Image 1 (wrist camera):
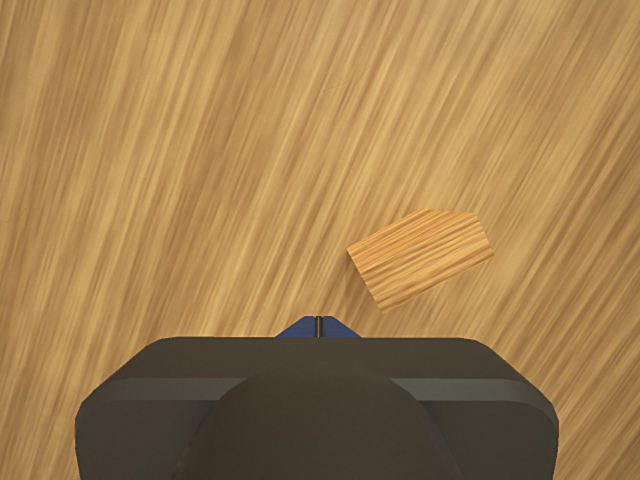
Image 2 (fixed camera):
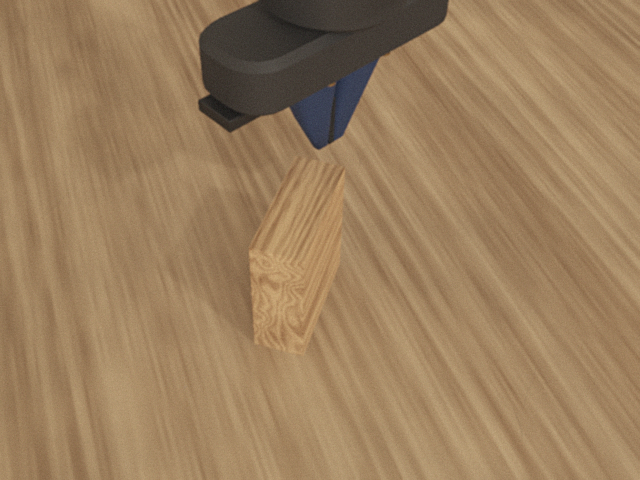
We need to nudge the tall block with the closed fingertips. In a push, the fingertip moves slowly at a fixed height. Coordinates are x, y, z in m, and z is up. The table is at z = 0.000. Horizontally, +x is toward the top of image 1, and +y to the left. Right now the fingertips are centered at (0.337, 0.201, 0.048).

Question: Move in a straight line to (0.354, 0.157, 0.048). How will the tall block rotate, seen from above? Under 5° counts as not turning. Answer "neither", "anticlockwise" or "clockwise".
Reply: anticlockwise

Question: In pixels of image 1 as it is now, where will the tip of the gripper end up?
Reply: (398, 289)
